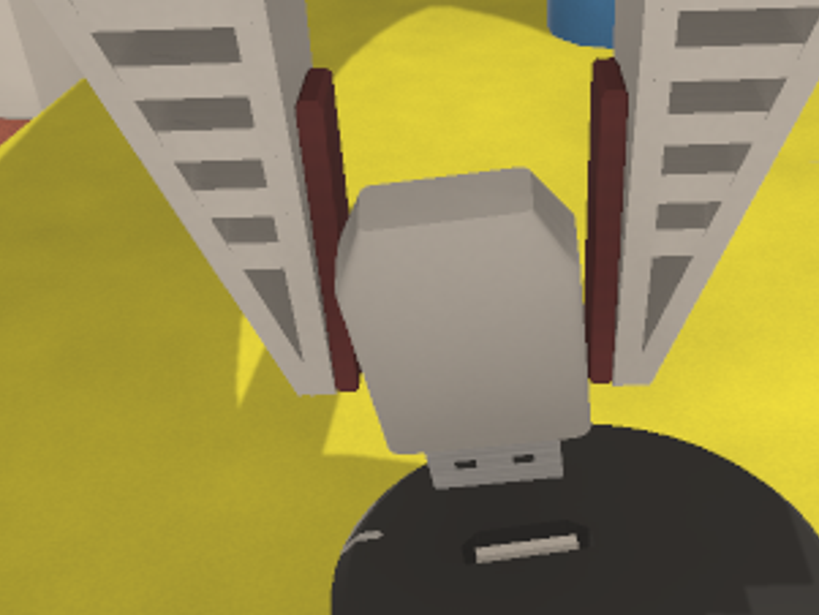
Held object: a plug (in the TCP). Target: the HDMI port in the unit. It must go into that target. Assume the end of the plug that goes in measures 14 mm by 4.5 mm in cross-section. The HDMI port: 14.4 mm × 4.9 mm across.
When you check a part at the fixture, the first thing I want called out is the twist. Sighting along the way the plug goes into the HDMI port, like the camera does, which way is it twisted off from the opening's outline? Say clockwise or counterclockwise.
clockwise
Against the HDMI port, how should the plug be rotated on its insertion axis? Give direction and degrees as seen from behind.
Anticlockwise 9°
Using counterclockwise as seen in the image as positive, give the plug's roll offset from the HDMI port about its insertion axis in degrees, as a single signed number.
-9
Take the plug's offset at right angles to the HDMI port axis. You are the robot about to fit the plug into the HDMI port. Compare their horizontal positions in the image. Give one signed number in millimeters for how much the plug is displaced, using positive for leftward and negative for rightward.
+3.0 mm
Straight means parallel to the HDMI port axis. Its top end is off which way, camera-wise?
Toward the camera.
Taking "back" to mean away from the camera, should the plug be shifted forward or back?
forward
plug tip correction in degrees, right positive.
-5
